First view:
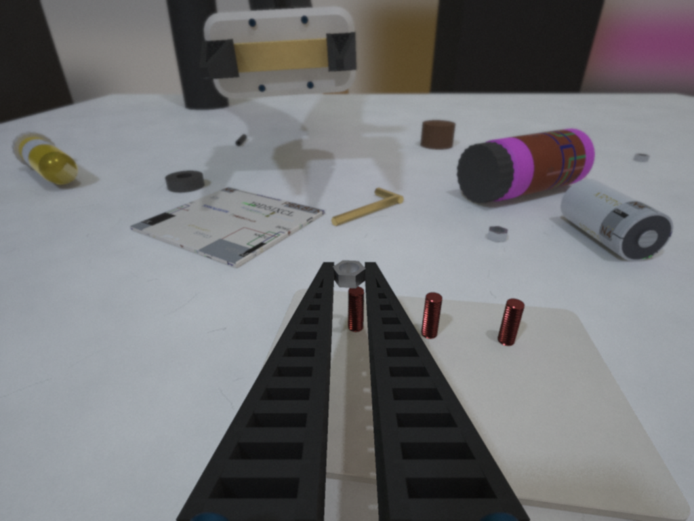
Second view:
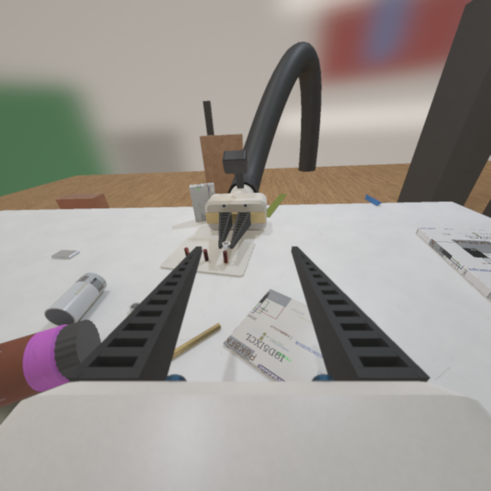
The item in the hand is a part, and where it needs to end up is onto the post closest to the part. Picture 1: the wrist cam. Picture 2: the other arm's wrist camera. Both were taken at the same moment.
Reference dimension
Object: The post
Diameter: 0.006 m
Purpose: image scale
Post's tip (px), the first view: (356, 290)
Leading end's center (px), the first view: (349, 280)
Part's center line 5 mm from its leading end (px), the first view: (348, 267)
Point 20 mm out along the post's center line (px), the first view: (356, 239)
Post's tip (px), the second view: (224, 251)
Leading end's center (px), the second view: (226, 246)
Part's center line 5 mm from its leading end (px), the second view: (226, 243)
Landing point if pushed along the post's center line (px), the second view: (227, 250)
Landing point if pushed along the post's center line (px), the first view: (349, 293)
